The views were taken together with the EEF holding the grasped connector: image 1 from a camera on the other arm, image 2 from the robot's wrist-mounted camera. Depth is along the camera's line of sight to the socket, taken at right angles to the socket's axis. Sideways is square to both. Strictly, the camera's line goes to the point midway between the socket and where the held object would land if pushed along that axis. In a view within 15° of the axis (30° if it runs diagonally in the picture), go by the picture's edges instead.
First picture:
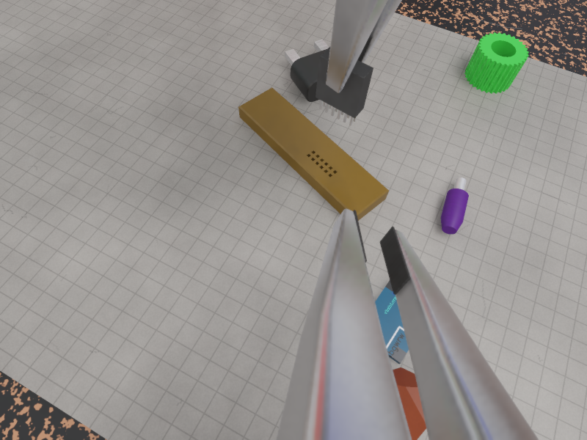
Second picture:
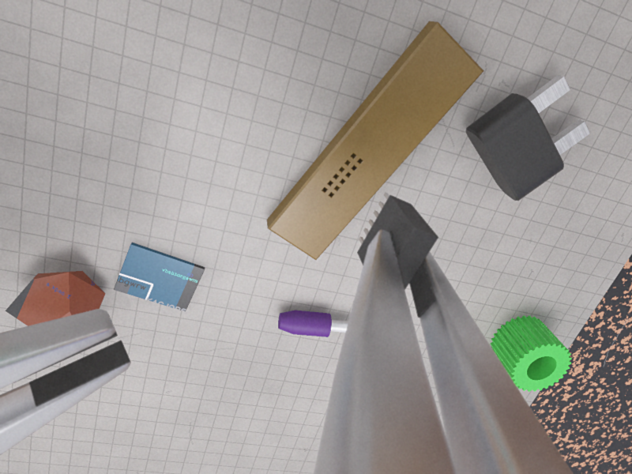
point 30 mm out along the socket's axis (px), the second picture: (359, 205)
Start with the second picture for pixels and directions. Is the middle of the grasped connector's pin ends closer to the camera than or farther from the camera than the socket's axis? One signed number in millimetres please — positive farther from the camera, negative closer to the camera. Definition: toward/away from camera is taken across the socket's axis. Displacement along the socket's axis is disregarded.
6
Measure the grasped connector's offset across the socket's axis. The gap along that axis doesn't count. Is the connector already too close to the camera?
No
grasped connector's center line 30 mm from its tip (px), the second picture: (404, 262)
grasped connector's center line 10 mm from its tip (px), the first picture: (340, 99)
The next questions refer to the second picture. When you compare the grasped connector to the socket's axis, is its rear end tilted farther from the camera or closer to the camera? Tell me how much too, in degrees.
0.0°
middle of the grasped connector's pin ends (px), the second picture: (377, 218)
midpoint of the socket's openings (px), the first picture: (321, 163)
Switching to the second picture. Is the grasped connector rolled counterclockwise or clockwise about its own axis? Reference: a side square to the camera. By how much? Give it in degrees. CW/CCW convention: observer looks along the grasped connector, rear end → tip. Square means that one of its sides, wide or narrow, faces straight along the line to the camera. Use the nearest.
counterclockwise, 32.4°
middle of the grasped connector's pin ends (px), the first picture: (337, 114)
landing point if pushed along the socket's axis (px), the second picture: (356, 184)
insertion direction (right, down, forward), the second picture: [-0.14, -0.45, 0.88]
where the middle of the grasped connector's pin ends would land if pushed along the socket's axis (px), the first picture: (330, 156)
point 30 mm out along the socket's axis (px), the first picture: (327, 126)
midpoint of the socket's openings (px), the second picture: (342, 175)
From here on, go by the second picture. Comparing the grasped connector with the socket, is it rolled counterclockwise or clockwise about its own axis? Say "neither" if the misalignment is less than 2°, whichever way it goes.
counterclockwise
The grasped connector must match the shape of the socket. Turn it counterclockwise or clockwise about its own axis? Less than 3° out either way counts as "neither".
clockwise
